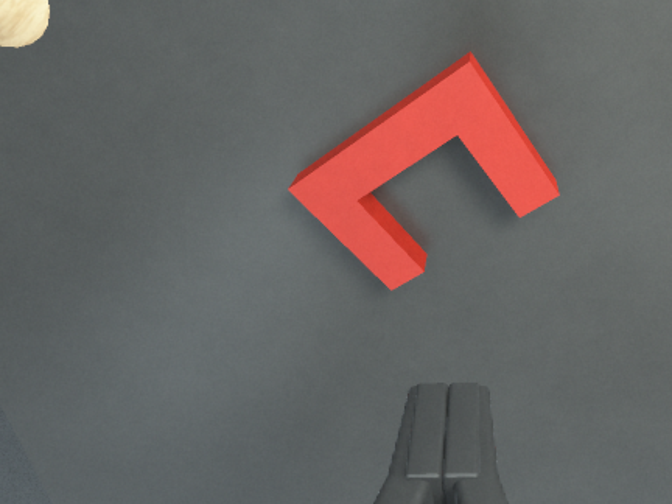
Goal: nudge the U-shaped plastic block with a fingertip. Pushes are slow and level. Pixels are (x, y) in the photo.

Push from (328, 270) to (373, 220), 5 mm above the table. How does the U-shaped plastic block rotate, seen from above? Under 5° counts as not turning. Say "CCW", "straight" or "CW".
straight
